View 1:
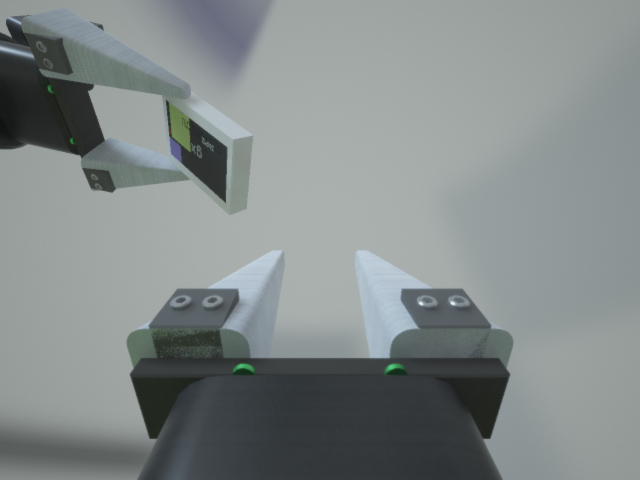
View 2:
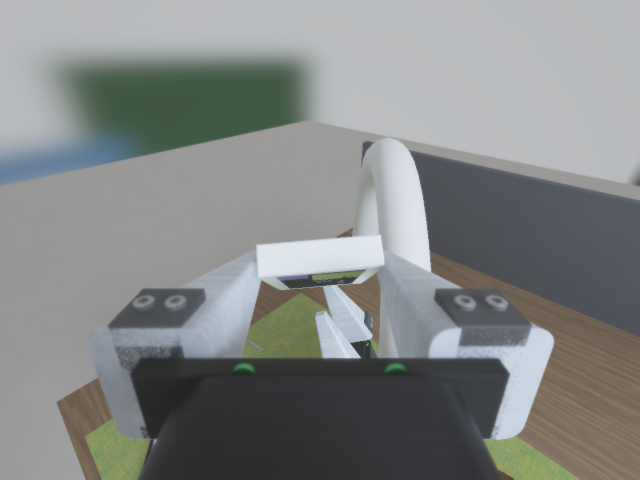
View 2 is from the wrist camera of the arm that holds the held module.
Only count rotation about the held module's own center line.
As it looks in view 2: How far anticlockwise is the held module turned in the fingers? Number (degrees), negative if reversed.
+4.9
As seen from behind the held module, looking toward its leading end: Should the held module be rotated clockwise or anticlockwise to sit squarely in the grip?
Clockwise
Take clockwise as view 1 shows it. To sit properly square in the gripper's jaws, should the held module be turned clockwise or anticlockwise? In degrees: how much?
Anticlockwise, 4.9°
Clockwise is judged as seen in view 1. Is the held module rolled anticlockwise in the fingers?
No
